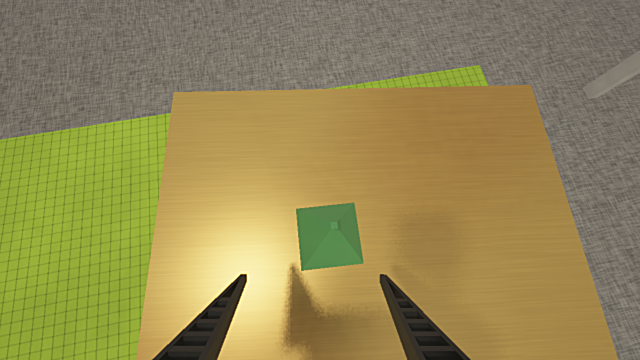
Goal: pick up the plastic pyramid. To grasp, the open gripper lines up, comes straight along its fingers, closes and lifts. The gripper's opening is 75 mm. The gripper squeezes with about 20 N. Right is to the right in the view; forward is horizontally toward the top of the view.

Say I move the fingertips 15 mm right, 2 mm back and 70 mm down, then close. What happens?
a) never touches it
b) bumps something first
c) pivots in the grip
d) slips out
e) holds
a
